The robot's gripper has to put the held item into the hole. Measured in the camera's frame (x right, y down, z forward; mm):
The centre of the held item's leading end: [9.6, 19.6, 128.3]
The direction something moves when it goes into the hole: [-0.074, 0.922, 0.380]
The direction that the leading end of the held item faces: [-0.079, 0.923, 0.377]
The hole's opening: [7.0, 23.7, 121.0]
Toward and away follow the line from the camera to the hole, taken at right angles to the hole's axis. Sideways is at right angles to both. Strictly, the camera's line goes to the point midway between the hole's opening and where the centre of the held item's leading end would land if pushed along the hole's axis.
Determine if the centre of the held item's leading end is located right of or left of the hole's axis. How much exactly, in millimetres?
1.5 mm right

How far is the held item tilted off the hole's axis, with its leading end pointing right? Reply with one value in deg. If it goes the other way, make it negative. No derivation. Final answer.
0

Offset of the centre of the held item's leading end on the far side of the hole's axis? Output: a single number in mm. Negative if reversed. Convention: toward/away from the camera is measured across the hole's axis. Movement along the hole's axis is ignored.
+8.5
